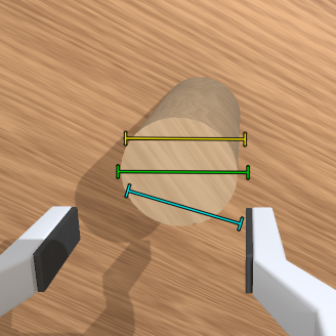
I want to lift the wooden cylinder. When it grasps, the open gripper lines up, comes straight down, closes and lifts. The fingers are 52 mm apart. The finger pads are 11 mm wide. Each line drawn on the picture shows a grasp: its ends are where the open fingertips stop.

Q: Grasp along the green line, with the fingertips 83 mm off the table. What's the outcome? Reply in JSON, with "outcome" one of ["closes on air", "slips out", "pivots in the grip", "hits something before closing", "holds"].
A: {"outcome": "holds"}
